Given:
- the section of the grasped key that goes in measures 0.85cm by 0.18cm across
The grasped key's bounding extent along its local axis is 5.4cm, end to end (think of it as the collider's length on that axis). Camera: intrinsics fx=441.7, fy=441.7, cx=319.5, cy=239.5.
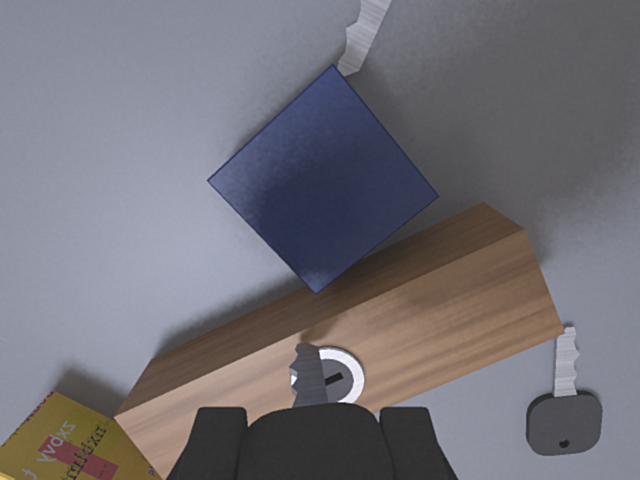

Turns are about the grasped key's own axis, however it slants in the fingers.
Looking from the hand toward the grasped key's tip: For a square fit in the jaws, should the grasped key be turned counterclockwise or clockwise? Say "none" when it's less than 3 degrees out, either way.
clockwise
